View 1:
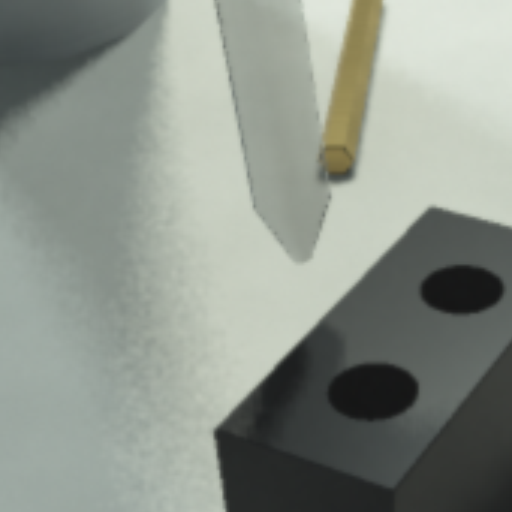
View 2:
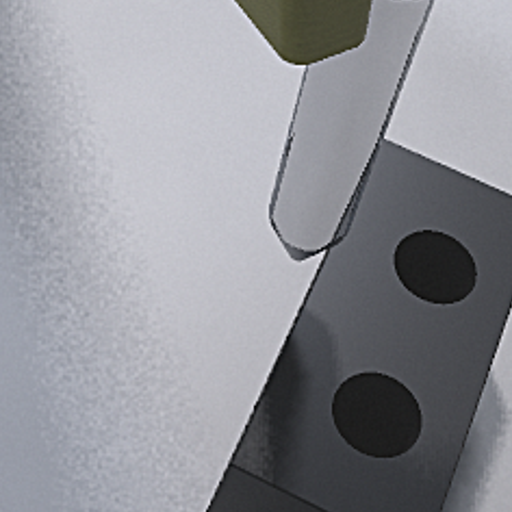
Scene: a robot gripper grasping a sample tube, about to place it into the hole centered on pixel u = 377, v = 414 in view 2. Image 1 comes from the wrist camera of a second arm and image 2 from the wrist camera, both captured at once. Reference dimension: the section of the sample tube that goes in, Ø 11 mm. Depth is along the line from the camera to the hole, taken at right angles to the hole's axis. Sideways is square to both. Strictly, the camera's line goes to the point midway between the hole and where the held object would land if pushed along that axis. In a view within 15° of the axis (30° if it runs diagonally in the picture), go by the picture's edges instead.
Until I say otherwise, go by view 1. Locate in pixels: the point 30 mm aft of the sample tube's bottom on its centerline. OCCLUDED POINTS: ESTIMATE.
x=270, y=70
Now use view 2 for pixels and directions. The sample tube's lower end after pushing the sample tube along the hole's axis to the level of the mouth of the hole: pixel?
x=285, y=280
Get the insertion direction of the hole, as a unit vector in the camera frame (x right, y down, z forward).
[-0.11, 0.55, 0.83]
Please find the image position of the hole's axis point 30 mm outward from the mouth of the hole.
x=446, y=314
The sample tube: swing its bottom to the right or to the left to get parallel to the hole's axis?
left
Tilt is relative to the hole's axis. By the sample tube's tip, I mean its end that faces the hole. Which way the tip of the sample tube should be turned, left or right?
It should be turned to the left.
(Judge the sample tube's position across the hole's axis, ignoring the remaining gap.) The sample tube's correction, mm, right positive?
19.9 mm
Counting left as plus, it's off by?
19.9 mm
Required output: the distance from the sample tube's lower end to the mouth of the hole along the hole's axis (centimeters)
0.82 cm
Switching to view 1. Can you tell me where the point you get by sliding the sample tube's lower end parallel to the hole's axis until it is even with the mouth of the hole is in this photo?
x=306, y=303
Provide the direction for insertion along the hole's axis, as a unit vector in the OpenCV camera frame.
[0.03, 0.79, 0.61]
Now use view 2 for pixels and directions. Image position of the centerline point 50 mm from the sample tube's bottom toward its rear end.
x=372, y=15
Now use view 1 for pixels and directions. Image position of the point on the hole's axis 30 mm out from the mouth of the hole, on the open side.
x=360, y=205
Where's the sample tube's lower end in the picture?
x=301, y=257
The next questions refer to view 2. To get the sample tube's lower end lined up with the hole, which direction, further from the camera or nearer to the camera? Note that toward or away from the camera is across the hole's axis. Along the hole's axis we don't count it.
nearer
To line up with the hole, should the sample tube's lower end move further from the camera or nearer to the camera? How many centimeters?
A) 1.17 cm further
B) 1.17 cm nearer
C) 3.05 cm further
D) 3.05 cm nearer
B
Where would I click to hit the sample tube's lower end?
x=298, y=252
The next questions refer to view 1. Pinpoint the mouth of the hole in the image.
x=373, y=391
